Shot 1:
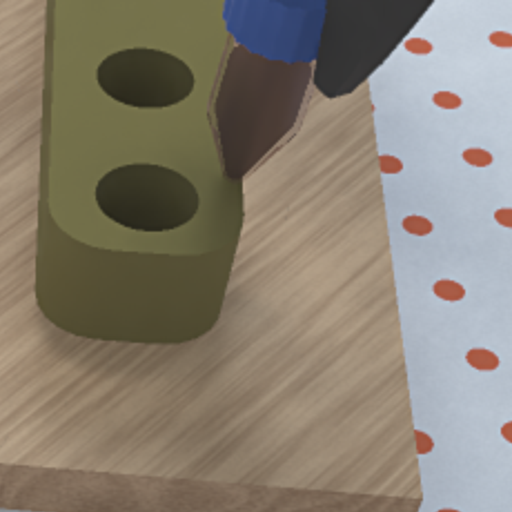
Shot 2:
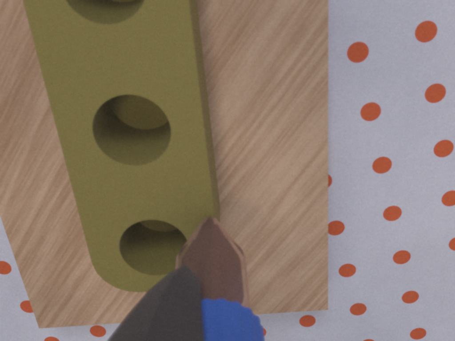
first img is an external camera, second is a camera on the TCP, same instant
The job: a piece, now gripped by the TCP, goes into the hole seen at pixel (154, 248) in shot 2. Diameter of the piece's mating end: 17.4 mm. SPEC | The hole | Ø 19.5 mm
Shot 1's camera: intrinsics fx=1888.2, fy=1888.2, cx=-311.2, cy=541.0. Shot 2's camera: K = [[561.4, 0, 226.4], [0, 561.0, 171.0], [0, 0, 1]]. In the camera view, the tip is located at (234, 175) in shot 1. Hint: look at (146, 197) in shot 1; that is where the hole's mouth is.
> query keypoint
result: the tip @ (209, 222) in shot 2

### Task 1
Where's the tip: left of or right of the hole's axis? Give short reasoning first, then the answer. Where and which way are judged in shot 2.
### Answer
Tip at (209, 222), hole at (154, 248)
Gap along the axis ≈ 0.3 mm
Pushed straight in, it lands at (209, 222)
Its miss has a component of 52.1 px right
Scale that way ≈ 3.63 px/mm
Offset = 52.1 / 3.63 = 14.4 mm
Answer: Right
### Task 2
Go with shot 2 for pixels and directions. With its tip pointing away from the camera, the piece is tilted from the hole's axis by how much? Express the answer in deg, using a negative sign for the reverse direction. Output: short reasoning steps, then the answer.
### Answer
If it were straight, the piece would be seen about 35° from end-on
It's seen about 39° from end-on
Its tail end leans 39 - 35 = 4° away from the camera, so its tip points toward the camera
Answer: -4
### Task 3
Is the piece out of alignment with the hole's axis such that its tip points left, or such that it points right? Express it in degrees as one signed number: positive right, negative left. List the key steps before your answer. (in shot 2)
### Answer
Tip at (209, 222)
30 mm back along its center line: (212, 306)
If it were straight, that would be at (205, 299)
The difference has a component of 7.5 px right
At about 4.42 px/mm, that's 7.5 / 4.42 = 1.7 mm
Its tail end leans asin(1.7 / 30) = 3° that way, so its tip points left
Answer: -3
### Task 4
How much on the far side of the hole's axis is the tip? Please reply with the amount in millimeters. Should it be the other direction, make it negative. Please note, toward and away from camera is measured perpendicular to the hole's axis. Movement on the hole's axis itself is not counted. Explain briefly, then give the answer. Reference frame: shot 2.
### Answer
Shot 2: tip at (209, 222), hole at (154, 248)
Shot 1: tip at (234, 175), hole at (146, 197)
Let g be the gap along the axis, d the offset away from shot 2's camera, and s the offset to the right in shot 2
s ≈ 14.3 mm
In shot 2 it looks -9.3 mm out along the axis: 0.62 g + 0.79 d - 0.06 s = -9.3
In shot 1 it looks 6.5 mm out along the axis: 0.77 g - 0.64 d - 0.06 s = 6.5
Solving: g = 0.4 mm, d = -11.0 mm
Answer: -11.0
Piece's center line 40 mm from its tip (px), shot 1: (288, 10)
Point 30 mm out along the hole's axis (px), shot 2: (139, 327)
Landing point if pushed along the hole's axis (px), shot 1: (233, 176)
